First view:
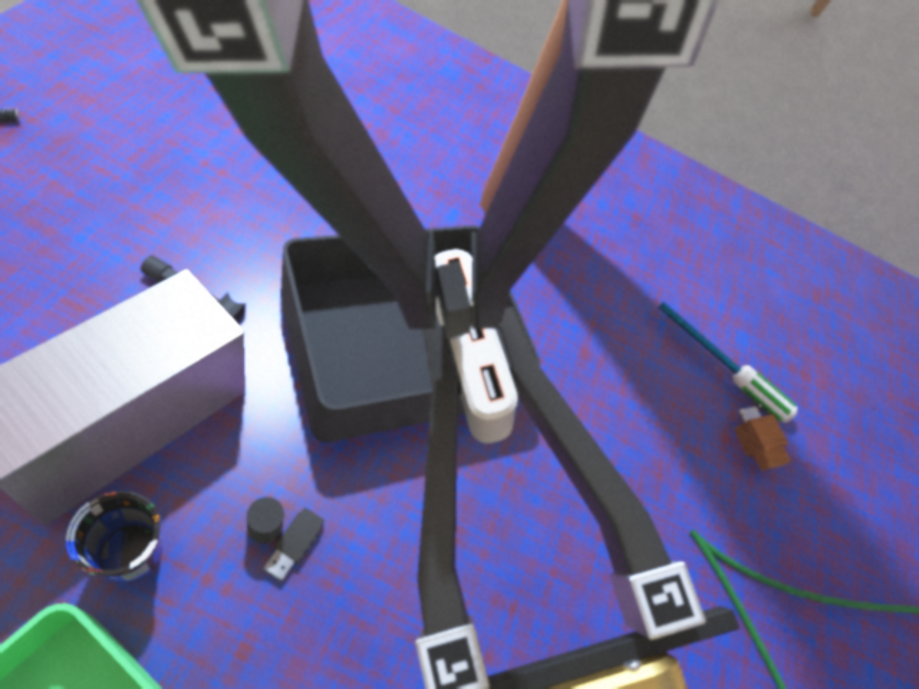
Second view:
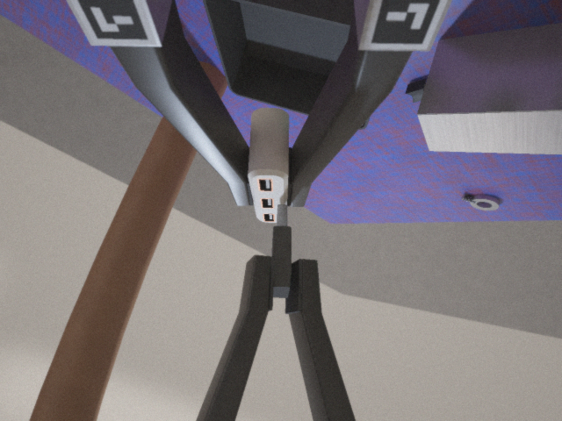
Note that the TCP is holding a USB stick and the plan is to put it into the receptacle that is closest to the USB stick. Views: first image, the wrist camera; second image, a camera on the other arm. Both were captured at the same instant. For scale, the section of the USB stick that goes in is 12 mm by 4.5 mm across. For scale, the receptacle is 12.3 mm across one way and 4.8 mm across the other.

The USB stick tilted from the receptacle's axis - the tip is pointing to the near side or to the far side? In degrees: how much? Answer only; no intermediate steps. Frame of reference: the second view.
13 degrees to the far side
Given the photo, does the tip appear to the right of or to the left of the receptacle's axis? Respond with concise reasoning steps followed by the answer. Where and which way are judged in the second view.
Tip at [281, 211], receptacle at [267, 203]
Gap along the axis ≈ 3.1 mm
Pushed straight in, it lands at [282, 204]
Its miss has a component of 14.6 px right
Scale that way ≈ 2.16 px/mm
Offset = 14.6 / 2.16 = 6.8 mm
Answer: Right
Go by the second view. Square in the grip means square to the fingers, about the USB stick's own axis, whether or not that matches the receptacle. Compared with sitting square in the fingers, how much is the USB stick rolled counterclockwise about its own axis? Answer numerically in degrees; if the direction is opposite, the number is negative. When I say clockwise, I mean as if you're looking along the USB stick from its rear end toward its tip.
13
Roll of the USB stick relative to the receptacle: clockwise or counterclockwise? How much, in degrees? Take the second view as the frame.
3 degrees clockwise
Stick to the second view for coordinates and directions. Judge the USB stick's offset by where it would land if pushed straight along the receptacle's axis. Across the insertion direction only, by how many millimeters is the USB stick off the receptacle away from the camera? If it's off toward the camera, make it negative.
+1.2 mm
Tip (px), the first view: [453, 321]
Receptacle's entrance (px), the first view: [473, 324]
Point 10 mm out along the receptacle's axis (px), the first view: [473, 310]
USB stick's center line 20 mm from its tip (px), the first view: [453, 305]
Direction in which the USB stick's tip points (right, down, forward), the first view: [-0.02, 0.21, 0.98]
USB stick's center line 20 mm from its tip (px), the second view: [281, 250]
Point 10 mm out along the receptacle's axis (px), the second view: [266, 224]
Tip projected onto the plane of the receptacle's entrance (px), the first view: [453, 325]
